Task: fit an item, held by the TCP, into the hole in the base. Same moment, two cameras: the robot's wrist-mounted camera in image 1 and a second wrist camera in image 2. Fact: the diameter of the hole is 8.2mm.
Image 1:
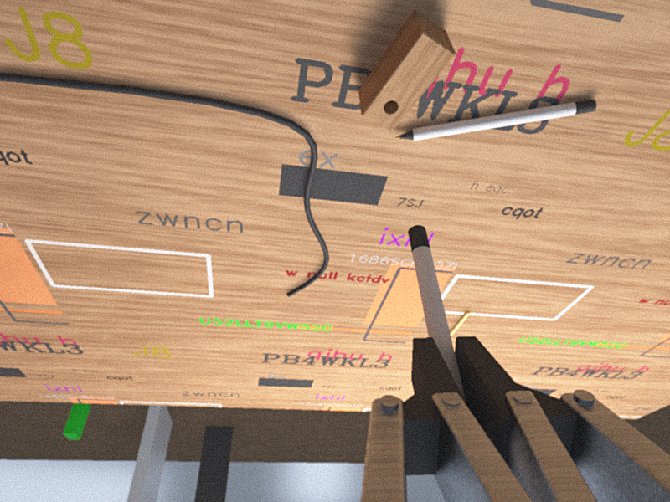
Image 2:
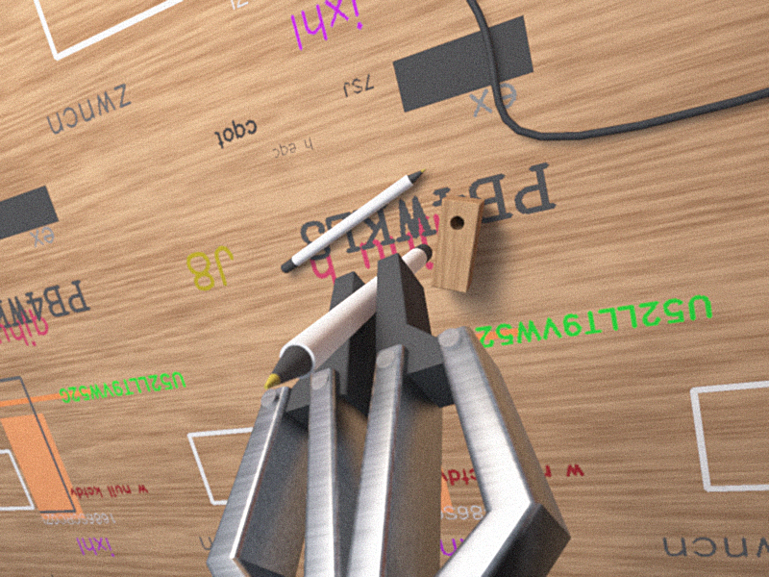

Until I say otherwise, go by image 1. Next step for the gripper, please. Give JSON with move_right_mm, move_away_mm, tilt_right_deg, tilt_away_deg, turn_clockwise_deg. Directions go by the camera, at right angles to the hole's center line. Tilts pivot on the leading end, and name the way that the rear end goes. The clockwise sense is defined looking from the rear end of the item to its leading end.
{"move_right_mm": 0.0, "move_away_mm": 0.1, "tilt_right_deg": 0, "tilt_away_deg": 0, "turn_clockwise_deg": 0}
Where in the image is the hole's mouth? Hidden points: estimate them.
(391, 107)
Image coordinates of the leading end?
(416, 229)
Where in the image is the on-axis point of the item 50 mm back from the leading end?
(440, 339)
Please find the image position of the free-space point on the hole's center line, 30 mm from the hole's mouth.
(398, 141)
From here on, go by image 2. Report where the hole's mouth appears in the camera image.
(457, 223)
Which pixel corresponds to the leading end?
(424, 252)
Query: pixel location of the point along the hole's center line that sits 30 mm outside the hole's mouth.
(448, 230)
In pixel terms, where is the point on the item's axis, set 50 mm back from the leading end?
(388, 282)
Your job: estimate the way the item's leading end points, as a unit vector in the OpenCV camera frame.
[0.30, -0.25, 0.92]
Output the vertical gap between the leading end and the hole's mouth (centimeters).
8.95 cm
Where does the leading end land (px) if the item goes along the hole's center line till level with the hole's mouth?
(457, 223)
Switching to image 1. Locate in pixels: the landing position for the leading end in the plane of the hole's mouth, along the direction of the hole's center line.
(391, 107)
